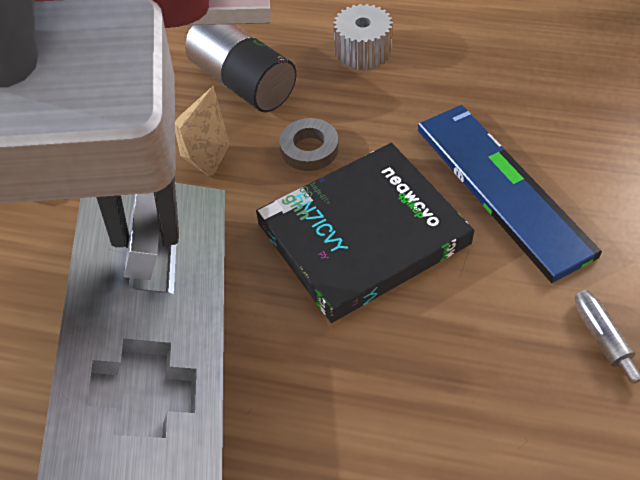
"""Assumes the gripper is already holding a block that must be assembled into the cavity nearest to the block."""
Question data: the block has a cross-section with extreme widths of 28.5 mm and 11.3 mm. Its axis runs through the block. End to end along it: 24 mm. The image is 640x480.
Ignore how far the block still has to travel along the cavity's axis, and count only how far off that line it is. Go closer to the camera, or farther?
Farther.
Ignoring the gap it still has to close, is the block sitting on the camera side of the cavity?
Yes
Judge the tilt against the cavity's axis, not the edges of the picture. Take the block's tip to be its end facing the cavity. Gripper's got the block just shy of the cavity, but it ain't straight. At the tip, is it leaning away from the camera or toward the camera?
Away
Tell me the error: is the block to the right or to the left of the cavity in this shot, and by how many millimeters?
To the left, 6.5 millimeters
